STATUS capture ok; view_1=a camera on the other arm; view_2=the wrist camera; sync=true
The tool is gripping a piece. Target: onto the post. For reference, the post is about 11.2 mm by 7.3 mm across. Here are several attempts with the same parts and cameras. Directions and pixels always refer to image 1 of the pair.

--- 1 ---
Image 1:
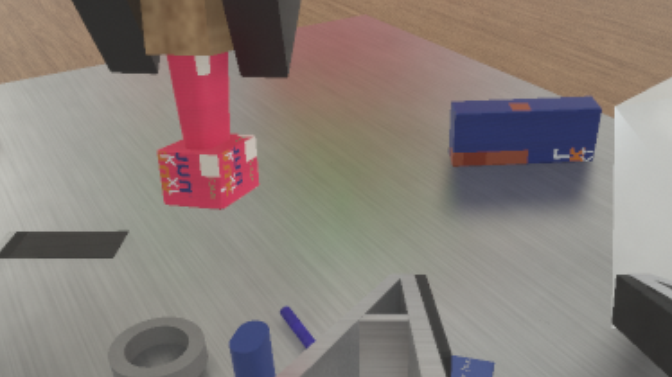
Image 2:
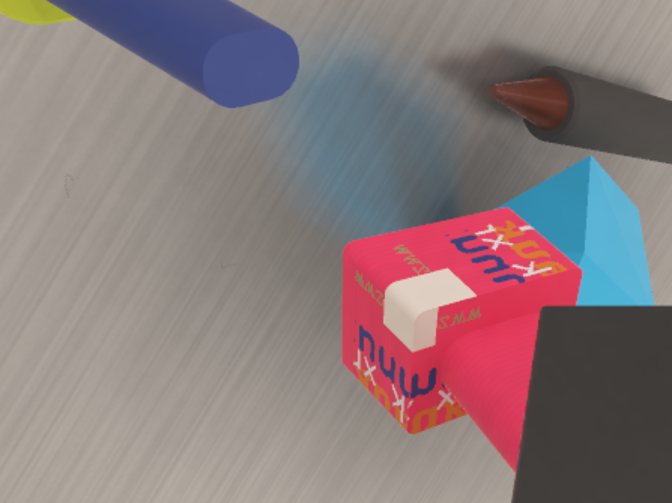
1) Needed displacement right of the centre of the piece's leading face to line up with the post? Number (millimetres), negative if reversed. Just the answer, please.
2.5

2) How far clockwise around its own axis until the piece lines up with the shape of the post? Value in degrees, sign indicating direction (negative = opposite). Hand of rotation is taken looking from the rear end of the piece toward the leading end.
-1

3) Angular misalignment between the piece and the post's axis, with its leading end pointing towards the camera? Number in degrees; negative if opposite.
11

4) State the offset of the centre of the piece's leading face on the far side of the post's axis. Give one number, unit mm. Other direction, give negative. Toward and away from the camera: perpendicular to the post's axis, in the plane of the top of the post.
8.8
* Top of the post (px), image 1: (249,336)
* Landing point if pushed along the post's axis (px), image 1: (234,314)

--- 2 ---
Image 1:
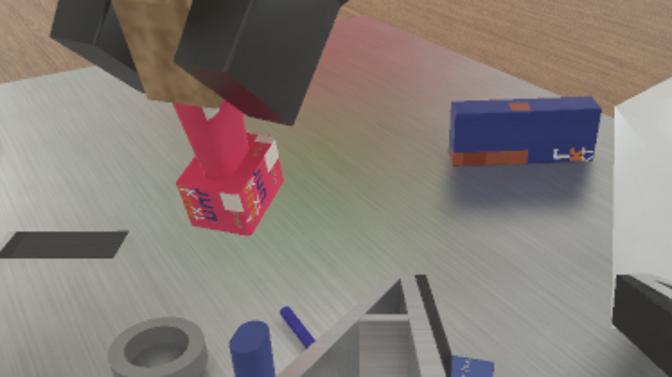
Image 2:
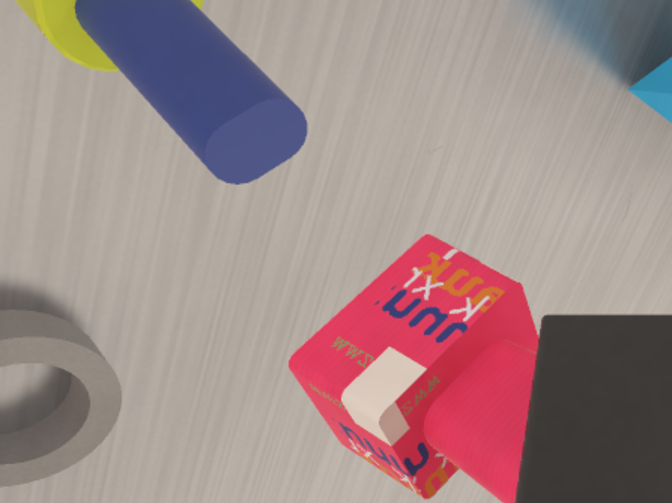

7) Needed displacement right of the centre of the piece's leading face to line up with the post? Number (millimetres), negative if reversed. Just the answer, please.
-2.1

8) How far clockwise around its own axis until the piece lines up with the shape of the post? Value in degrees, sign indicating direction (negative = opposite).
-4

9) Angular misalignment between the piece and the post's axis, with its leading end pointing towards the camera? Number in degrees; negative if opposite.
-12

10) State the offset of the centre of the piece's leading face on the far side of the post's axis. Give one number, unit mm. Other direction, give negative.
3.6
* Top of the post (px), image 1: (249,336)
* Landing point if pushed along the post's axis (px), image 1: (257,324)

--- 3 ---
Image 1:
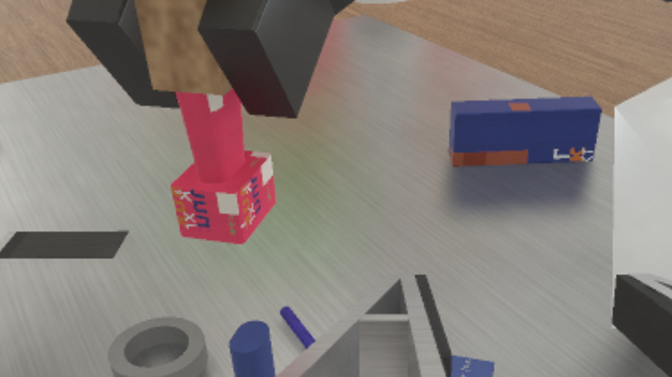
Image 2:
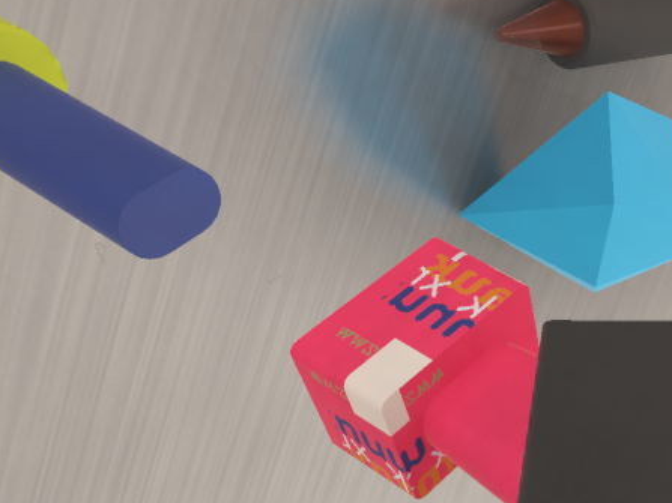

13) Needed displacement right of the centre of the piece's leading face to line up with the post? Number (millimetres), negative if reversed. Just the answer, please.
0.0

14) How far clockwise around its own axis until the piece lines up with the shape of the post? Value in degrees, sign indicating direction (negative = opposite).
0

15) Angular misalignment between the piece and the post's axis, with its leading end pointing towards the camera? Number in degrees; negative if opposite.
0

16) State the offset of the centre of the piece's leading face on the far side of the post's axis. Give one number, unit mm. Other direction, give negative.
0.0
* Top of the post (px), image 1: (249,336)
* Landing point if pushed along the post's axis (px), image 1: (249,336)

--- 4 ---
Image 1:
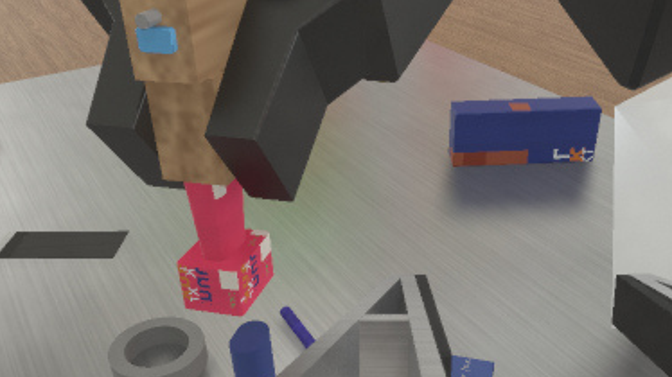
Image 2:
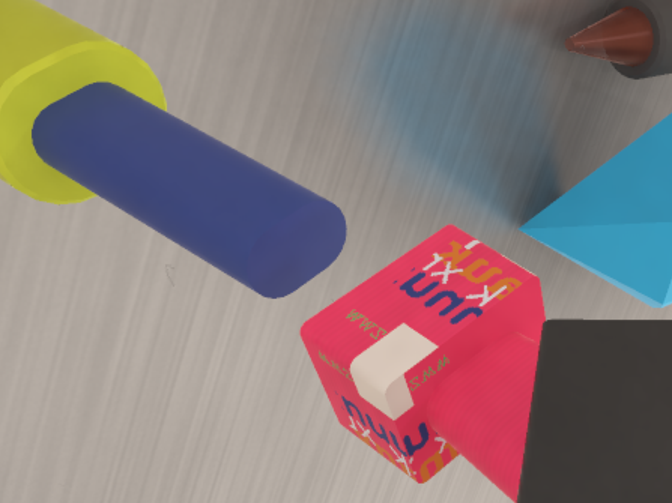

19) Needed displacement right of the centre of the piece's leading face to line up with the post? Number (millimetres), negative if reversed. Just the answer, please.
2.3

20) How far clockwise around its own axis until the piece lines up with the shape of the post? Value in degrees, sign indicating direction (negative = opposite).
0

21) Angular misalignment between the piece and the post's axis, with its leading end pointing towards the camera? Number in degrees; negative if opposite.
3

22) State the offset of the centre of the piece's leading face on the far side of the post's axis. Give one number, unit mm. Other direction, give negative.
1.5
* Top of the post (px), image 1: (249,336)
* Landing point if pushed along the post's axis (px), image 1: (238,333)
